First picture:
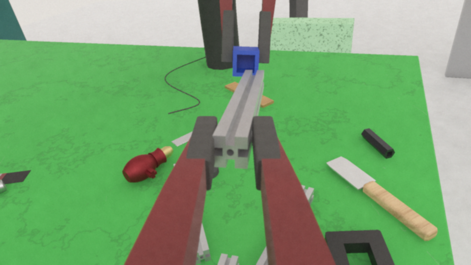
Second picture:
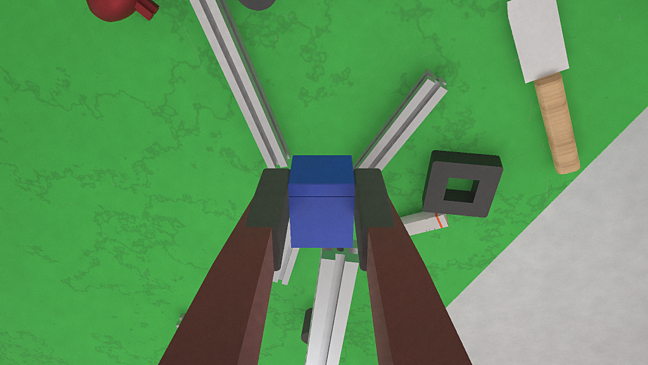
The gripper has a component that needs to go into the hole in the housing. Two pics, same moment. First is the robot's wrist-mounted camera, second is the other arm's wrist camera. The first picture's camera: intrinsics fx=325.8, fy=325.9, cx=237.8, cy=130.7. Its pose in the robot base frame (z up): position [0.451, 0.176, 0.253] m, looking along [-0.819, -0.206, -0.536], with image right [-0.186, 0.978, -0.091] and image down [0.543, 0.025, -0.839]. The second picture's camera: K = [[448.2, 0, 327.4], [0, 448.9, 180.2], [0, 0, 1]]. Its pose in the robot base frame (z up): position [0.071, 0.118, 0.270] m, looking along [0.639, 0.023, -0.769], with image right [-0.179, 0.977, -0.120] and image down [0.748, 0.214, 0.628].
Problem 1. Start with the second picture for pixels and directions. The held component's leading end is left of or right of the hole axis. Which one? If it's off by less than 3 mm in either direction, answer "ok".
Right
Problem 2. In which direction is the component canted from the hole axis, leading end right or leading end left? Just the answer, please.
Right
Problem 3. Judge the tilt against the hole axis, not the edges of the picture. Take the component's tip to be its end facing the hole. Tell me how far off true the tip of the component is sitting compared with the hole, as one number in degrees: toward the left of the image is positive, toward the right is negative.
-7°
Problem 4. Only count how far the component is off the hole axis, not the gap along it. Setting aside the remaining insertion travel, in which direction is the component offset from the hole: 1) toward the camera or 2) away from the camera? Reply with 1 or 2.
2
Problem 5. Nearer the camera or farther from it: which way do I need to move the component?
Nearer the camera.
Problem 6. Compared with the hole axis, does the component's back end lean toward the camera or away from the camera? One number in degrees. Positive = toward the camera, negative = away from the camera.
0
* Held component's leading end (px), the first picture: (254, 79)
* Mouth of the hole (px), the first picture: (245, 63)
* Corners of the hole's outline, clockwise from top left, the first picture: (236, 54), (255, 55), (254, 73), (236, 72)
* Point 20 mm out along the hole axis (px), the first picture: (246, 68)
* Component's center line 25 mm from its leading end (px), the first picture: (252, 87)
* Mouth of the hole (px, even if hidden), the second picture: (322, 230)
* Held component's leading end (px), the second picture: (340, 249)
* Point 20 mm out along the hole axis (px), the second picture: (322, 271)
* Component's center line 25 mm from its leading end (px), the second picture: (332, 294)
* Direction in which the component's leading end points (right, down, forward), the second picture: [0.12, -0.87, -0.48]
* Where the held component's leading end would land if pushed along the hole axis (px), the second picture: (340, 216)
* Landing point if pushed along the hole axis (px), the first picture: (253, 74)
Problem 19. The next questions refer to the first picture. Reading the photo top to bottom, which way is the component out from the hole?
Toward the bottom
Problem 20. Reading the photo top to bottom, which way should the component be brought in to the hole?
Toward the top
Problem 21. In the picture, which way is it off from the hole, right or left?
right
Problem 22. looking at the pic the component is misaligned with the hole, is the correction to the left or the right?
to the left
